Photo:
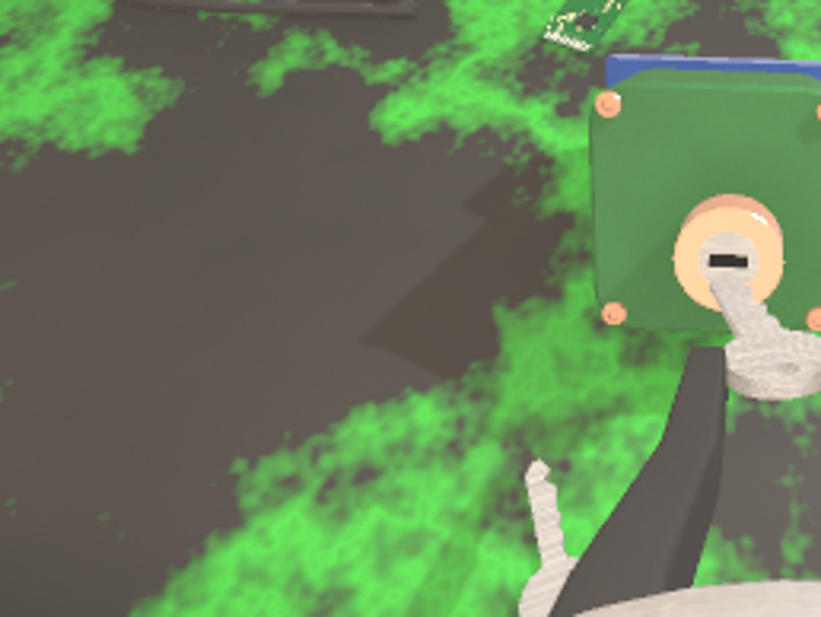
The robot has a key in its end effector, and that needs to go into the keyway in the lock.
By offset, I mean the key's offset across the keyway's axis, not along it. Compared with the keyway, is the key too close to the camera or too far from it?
Too far
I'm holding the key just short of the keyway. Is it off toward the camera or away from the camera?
It's off away from the camera.
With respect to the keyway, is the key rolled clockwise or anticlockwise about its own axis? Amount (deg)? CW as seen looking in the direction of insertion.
Anticlockwise, 3°
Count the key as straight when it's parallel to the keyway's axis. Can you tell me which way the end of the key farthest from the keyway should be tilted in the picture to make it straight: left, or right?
Left
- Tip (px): (725, 279)
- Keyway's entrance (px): (728, 261)
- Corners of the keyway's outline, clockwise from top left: (708, 254), (748, 255), (748, 268), (708, 267)
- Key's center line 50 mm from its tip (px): (790, 381)
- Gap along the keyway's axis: 8.6 mm
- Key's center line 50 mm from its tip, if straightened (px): (710, 384)
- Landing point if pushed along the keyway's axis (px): (727, 266)
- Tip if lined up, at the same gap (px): (726, 273)
